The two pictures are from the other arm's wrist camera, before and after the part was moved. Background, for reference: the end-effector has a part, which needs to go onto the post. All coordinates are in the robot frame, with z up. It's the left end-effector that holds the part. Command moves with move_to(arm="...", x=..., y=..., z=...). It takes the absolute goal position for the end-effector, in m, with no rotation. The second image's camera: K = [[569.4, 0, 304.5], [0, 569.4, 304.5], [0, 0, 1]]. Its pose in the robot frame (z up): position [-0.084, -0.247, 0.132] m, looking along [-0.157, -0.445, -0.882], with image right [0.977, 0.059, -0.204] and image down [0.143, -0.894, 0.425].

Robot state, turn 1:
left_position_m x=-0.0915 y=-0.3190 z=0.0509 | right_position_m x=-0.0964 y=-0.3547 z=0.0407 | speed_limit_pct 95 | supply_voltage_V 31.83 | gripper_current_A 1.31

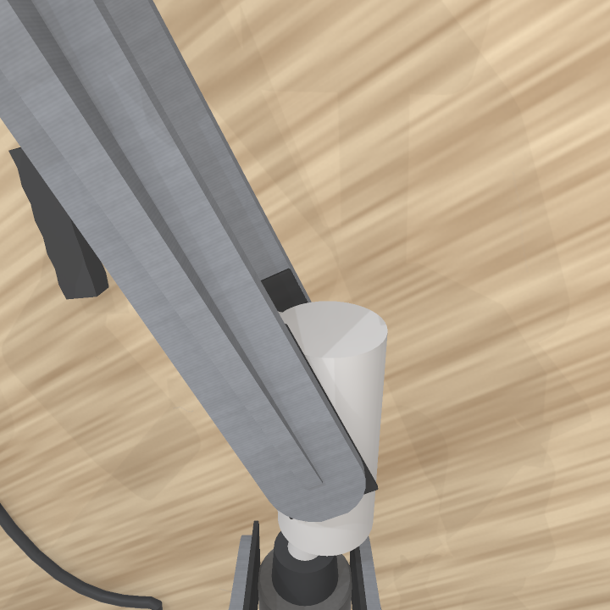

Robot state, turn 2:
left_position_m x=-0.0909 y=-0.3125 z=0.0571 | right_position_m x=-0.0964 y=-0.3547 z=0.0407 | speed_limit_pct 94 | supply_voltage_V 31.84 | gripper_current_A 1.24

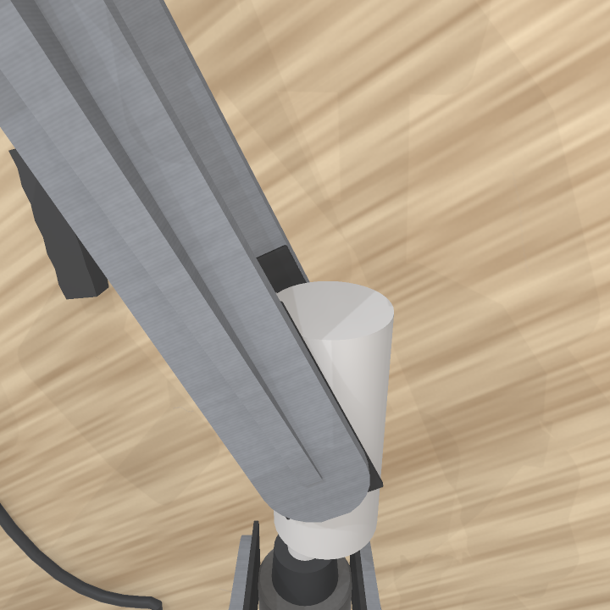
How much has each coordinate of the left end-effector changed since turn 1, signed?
x=0.0006 y=0.0065 z=0.0062

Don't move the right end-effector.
move_to(arm="right", x=-0.0964, y=-0.3547, z=0.0407)
